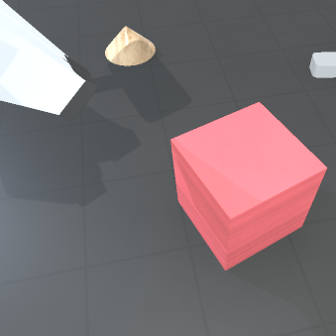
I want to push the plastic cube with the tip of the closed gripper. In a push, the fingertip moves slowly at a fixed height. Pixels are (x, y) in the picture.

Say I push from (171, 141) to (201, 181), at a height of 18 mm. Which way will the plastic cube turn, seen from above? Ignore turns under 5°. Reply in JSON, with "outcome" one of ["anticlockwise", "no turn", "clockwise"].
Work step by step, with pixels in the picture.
In the picture, it goes mostly down.
The center of mass is at (242, 187). Projected to the push's height, it's at (241, 195).
The push's line passes left of the center of mass.
Pushing down, left of the center of mass, turns it counterclockwise.
Answer: {"outcome": "anticlockwise"}
